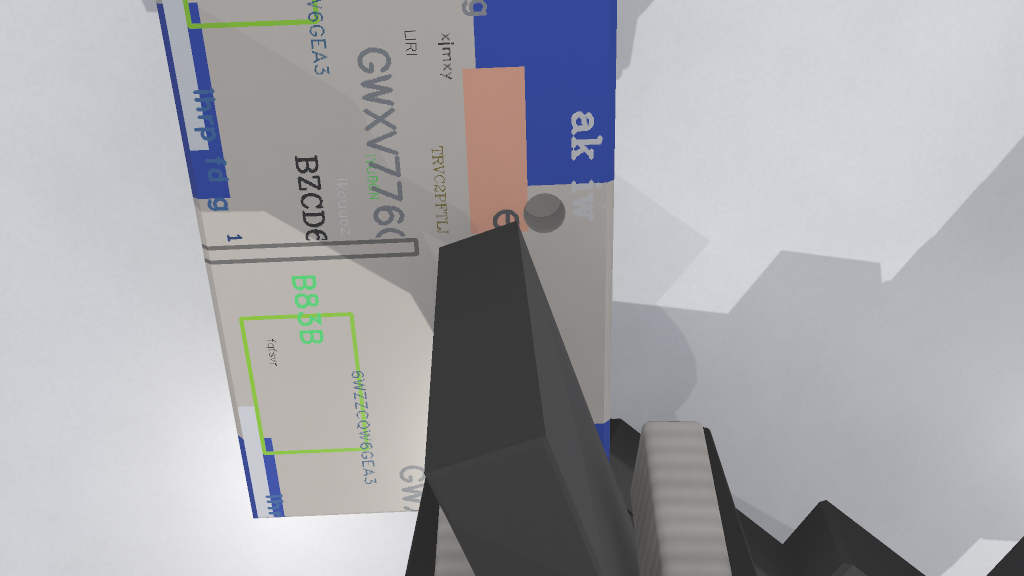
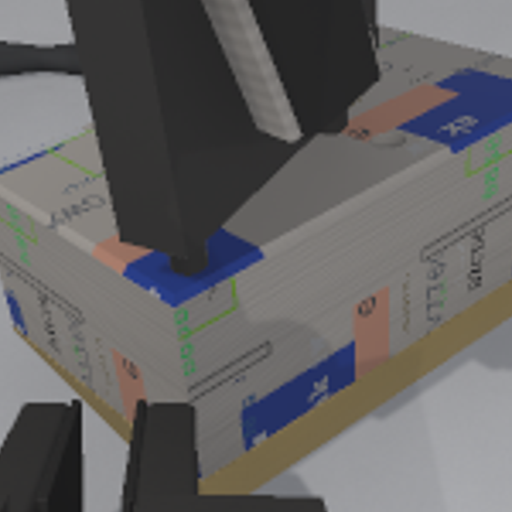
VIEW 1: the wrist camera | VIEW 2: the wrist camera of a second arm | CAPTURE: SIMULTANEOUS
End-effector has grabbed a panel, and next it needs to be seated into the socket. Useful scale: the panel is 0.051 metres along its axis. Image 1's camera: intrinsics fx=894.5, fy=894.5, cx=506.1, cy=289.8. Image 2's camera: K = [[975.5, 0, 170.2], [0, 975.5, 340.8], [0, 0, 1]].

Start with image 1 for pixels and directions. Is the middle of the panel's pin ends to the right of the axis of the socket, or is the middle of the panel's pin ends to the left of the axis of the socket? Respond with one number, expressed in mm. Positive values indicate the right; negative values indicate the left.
-1.3

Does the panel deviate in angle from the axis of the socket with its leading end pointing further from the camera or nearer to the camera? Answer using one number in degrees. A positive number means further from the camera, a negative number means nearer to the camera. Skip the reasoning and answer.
-2

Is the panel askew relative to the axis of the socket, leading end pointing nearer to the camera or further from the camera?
Nearer

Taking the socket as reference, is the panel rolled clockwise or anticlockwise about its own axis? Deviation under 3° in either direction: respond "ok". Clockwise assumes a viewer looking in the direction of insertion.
Anticlockwise

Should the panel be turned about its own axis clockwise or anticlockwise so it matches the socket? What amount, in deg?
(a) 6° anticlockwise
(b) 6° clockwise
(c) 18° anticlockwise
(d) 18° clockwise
d

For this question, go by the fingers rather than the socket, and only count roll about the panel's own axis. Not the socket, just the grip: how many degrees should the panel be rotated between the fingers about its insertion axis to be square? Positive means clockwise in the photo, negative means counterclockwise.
20°

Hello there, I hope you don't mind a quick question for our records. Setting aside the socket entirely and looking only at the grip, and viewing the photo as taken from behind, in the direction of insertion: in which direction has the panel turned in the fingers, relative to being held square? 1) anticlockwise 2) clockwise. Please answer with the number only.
1

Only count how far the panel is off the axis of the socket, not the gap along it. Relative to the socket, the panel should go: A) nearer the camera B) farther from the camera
A

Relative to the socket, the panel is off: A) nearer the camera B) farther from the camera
B
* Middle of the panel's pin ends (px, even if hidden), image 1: (541, 373)
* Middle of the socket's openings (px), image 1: (546, 344)
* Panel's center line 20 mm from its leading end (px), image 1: (553, 460)
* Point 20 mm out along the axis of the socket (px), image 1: (557, 422)
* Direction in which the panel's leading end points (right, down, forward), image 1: [-0.04, -0.45, 0.89]
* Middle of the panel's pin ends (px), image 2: (266, 192)
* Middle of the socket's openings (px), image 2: (292, 189)
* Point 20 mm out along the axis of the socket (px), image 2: (282, 54)
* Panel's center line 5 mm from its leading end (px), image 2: (263, 161)
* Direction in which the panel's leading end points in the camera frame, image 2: [0.16, 0.77, 0.62]
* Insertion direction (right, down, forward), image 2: [0.14, 0.79, 0.59]
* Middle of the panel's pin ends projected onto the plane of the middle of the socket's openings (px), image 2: (267, 198)
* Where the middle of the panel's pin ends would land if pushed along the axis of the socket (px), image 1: (540, 370)
